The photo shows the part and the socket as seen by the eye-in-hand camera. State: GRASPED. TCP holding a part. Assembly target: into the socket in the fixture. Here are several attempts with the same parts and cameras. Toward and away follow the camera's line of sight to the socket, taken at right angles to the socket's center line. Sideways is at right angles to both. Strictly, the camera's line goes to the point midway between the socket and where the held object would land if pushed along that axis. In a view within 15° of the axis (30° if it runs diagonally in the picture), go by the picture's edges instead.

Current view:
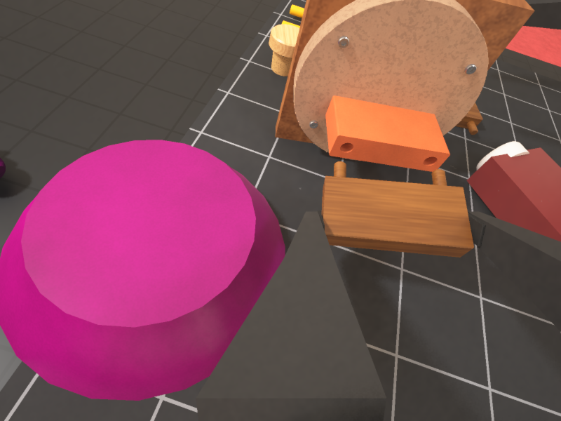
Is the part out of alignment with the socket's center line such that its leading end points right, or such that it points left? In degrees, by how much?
8° right
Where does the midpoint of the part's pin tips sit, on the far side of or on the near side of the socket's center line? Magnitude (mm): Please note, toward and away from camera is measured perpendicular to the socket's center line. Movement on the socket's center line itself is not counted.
6.3 mm to the near side
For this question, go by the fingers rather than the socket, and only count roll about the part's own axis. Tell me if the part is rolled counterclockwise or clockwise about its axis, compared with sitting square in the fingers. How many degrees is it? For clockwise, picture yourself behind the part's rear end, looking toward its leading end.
0°

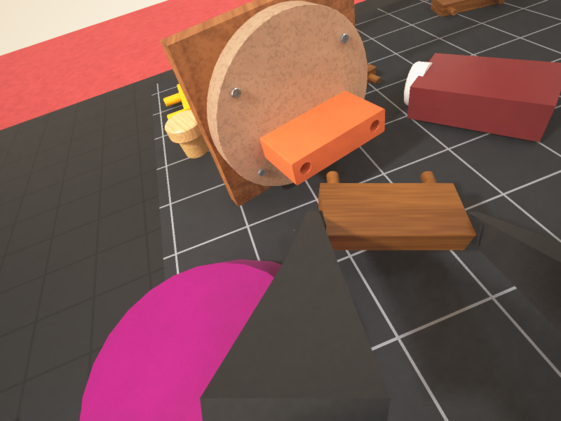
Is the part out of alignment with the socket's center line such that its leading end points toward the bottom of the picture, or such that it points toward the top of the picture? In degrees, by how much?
29° up
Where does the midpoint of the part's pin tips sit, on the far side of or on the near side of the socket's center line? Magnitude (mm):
7.9 mm to the far side
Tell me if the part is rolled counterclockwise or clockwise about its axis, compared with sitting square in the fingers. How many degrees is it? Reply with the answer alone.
0°

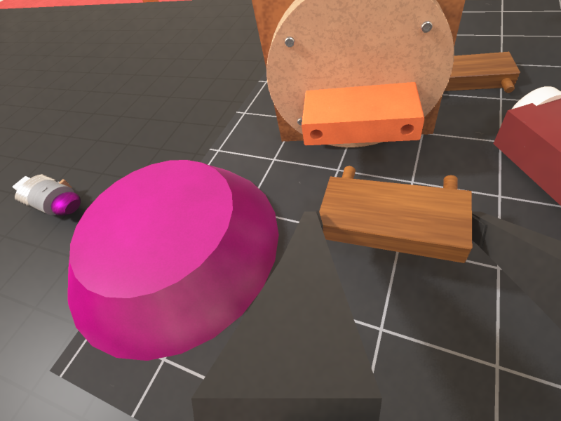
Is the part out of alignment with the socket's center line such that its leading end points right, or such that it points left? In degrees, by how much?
12° right
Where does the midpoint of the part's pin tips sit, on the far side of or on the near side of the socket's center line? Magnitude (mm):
8.5 mm to the far side
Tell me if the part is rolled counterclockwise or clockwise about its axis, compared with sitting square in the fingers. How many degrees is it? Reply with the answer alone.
12° counterclockwise

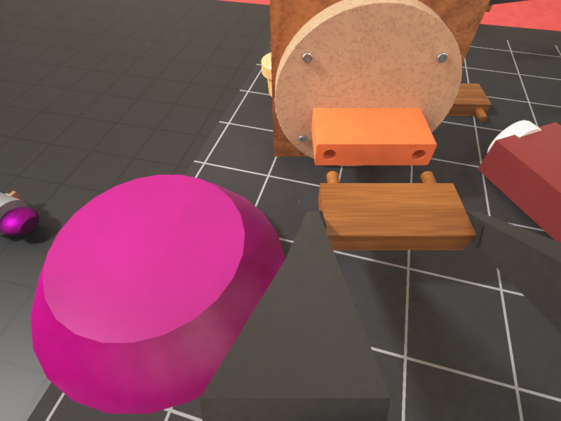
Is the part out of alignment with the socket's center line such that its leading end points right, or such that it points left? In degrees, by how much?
0°
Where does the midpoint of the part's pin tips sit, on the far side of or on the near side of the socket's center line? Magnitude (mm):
0.0 mm
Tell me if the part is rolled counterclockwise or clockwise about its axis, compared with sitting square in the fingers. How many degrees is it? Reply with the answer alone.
0°

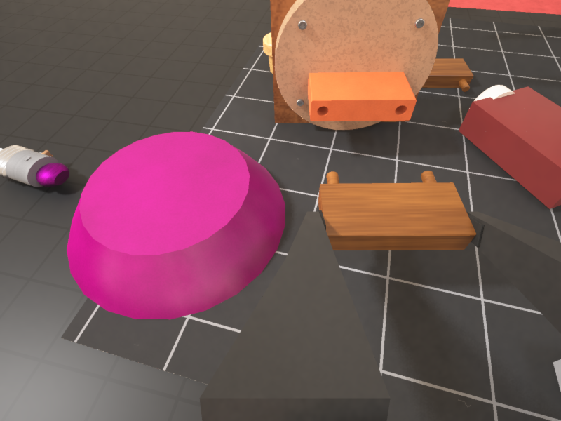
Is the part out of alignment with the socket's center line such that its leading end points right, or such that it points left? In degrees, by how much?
0°
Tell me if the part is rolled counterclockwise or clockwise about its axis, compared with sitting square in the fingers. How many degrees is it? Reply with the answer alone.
1° counterclockwise

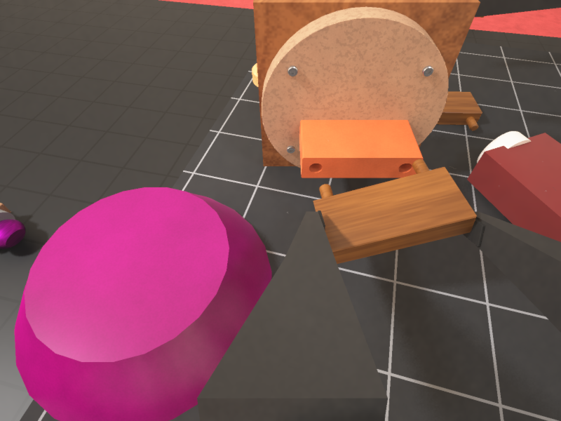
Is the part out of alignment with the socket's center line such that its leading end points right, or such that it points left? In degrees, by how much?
7° left
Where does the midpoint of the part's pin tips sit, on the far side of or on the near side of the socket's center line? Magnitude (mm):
2.2 mm to the near side
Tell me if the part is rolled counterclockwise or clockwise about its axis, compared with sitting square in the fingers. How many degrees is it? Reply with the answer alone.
14° counterclockwise
